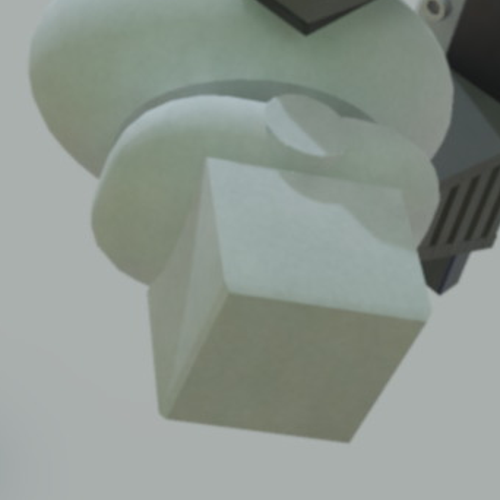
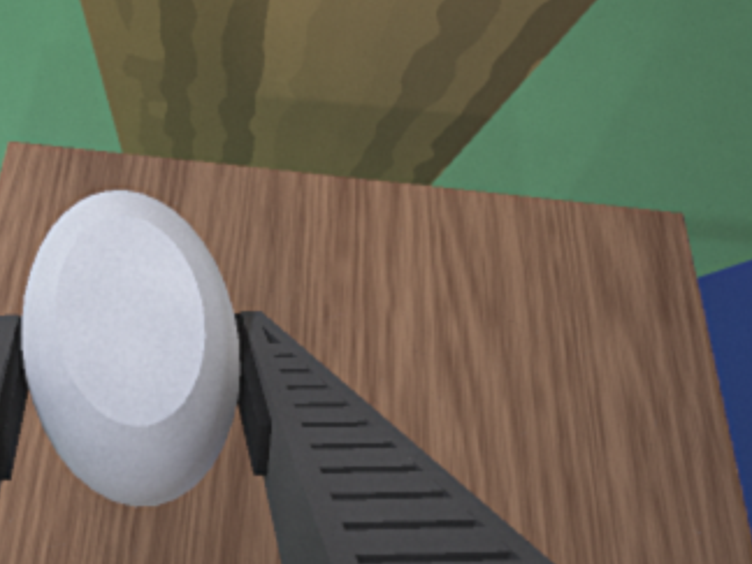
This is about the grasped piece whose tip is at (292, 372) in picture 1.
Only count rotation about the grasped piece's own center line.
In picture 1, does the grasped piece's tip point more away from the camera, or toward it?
Toward

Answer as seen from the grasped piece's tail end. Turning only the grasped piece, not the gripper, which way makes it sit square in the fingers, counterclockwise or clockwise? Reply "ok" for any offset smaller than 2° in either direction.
Clockwise

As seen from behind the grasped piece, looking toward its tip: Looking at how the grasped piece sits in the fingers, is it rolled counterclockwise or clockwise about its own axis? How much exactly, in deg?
8° counterclockwise

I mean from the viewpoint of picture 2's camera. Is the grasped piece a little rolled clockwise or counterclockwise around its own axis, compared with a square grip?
Counterclockwise
